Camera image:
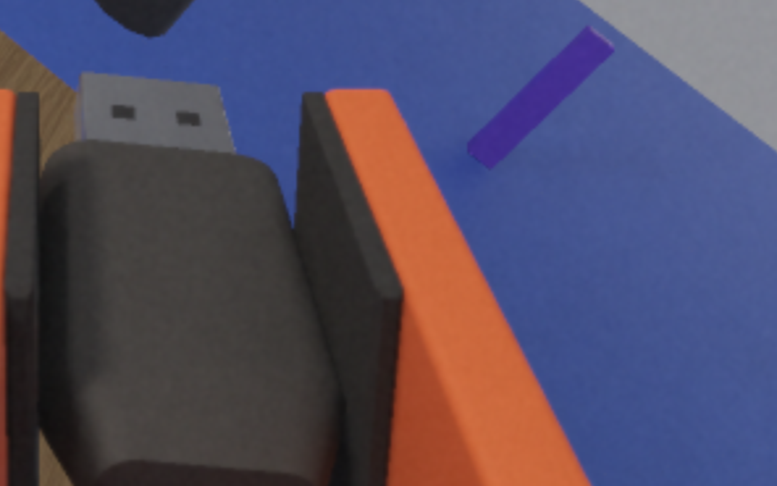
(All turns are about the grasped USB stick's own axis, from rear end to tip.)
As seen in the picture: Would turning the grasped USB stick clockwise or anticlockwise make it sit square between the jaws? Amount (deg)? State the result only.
Anticlockwise, 7 deg
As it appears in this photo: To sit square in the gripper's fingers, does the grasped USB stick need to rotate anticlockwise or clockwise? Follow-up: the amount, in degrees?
Anticlockwise, 7 deg
